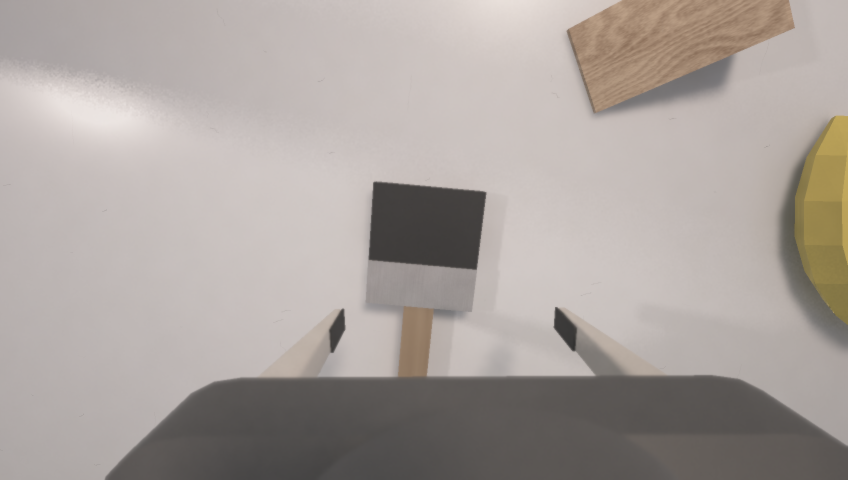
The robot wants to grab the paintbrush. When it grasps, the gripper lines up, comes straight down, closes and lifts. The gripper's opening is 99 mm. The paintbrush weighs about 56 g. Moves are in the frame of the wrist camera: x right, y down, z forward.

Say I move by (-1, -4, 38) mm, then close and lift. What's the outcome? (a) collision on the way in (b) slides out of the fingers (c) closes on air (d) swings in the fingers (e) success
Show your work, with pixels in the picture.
Open fingertips: (357, 296) and (527, 295)
Their height above the table: 16 mm
Way in: clear.
Between the pads: nothing. They close 3 mm short of it.
Answer: c

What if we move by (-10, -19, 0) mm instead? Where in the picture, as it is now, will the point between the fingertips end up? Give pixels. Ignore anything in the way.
(429, 278)

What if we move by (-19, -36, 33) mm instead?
(411, 241)

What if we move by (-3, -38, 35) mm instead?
(438, 238)

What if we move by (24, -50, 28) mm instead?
(489, 215)

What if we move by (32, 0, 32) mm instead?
(501, 305)

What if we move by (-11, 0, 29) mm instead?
(426, 306)

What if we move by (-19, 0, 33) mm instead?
(412, 305)
